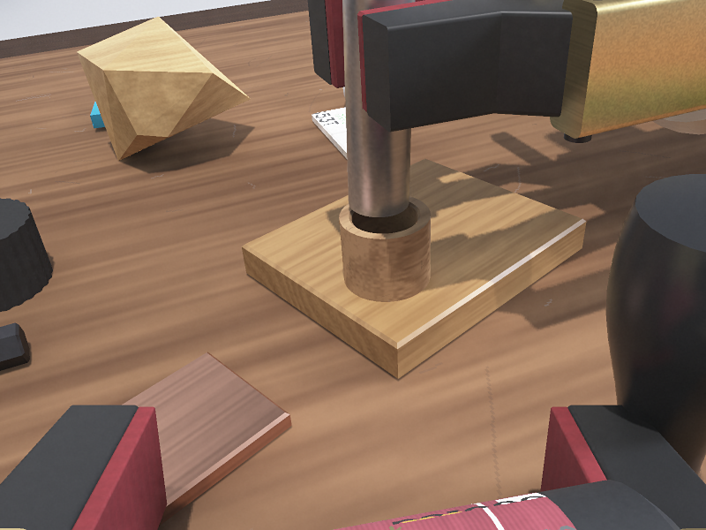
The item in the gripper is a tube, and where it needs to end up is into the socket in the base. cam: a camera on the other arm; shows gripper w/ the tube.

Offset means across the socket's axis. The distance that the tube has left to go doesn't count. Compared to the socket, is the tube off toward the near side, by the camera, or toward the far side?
Toward the far side, 3.0 mm.
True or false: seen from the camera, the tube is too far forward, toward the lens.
False
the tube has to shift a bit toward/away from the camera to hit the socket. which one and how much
toward, 3.0 mm
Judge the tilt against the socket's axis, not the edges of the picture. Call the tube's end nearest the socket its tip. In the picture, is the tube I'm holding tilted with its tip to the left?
Yes
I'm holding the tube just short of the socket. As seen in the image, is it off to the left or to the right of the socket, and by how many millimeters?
To the left, 1.1 mm
